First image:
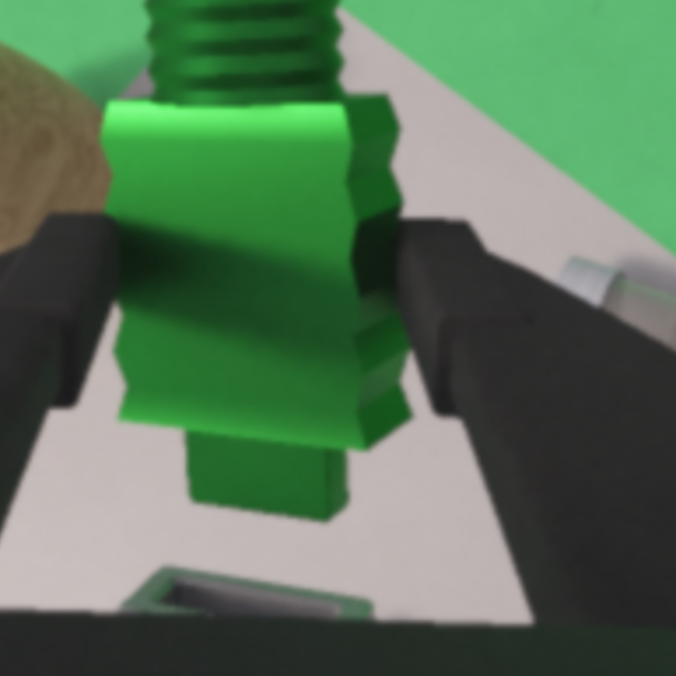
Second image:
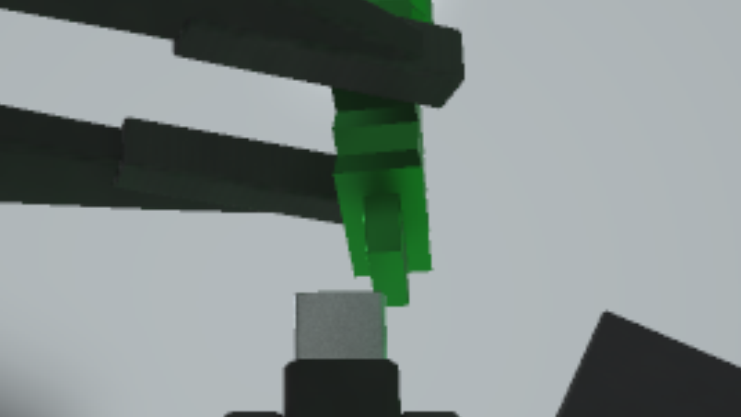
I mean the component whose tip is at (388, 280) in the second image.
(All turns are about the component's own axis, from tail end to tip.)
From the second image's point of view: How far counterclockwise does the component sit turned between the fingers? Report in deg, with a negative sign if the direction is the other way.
28
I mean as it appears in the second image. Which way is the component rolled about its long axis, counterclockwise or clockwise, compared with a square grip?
counterclockwise
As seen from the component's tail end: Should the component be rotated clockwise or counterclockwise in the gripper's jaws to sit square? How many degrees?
counterclockwise, 28°
